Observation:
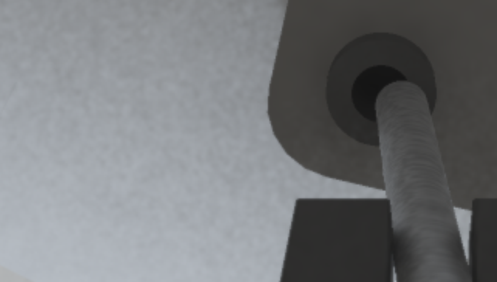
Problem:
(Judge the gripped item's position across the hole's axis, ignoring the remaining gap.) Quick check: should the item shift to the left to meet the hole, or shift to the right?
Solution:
It should shift to the left.

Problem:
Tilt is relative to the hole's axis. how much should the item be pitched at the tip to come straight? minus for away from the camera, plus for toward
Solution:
-3.5°

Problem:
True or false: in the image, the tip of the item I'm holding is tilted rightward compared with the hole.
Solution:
False

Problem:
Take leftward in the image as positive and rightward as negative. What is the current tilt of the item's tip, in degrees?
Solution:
2.8°

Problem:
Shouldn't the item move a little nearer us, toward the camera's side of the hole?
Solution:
Yes
